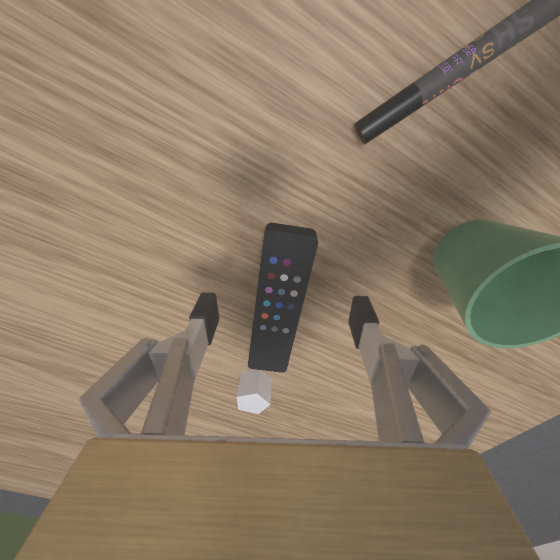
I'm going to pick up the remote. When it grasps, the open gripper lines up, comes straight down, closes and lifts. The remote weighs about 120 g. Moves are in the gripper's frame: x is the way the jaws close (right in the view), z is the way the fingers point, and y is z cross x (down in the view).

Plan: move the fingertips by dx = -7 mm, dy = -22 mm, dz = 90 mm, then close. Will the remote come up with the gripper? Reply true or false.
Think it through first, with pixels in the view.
Open fingertips: (230, 219) and (323, 221)
Their height above the table: 10 mm
Way in: clear.
The fingers overlap it by 8 mm from their tips.
They only catch its edge, so the first finger pushes it aside.
Answer: false

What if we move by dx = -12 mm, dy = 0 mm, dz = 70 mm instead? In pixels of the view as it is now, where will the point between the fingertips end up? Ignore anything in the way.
(270, 254)

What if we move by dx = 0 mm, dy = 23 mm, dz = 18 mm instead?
(283, 317)
